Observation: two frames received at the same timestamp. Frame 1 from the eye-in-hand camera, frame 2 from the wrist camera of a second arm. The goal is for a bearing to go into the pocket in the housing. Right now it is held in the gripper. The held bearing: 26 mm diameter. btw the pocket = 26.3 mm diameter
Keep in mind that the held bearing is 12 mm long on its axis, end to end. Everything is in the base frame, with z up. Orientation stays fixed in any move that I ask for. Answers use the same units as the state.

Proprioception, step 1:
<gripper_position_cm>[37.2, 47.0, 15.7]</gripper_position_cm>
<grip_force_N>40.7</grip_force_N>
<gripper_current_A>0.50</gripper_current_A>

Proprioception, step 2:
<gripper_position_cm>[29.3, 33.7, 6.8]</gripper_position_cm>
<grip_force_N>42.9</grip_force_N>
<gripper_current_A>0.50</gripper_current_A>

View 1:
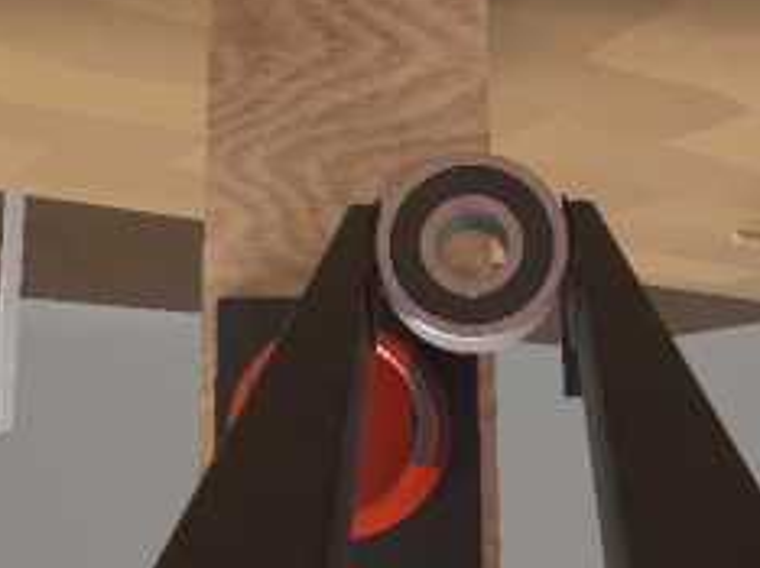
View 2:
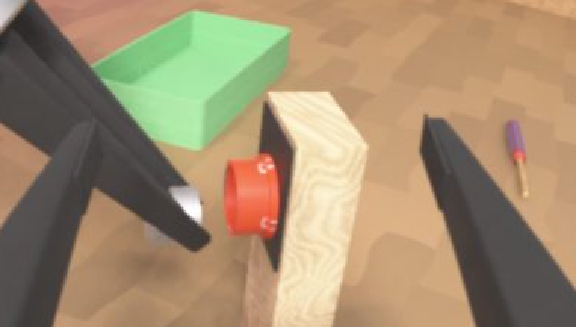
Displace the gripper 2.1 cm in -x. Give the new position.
[27.2, 33.7, 6.8]
